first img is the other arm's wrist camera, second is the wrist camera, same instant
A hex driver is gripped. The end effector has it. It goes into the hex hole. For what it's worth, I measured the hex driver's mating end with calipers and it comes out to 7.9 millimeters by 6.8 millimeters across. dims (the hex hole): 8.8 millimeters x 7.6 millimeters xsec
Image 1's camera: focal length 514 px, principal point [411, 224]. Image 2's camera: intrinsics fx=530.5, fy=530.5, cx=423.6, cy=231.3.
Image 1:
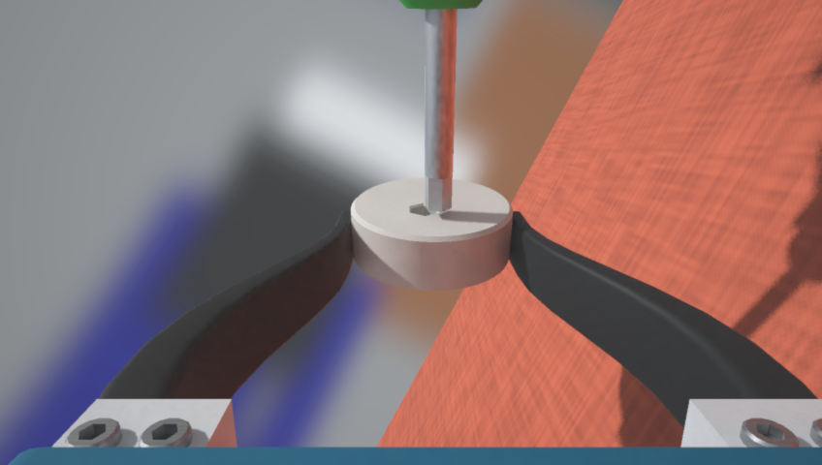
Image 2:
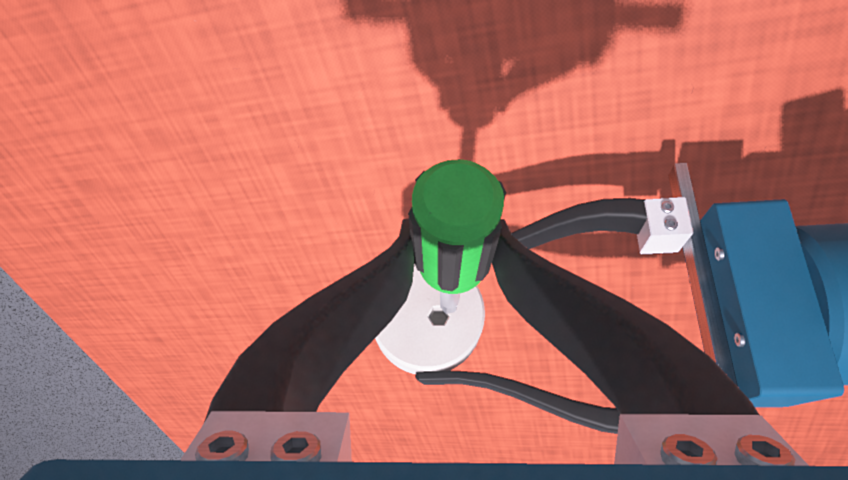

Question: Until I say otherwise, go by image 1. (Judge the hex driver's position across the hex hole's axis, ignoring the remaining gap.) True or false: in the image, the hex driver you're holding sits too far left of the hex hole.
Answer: False
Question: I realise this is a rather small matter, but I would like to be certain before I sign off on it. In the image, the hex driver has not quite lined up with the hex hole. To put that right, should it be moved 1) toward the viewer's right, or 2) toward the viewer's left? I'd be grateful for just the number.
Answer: 2
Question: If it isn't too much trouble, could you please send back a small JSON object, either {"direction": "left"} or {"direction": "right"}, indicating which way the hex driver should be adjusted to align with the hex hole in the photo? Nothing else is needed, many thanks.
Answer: {"direction": "left"}
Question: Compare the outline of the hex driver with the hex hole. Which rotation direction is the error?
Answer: Counterclockwise
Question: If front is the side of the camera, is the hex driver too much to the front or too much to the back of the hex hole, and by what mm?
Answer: Too much to the front, 4.2 mm.
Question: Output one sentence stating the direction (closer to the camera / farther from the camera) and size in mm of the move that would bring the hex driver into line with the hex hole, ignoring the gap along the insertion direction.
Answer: Move it 4.2 mm farther from the camera.
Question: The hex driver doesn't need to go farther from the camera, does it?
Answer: Yes, it does.
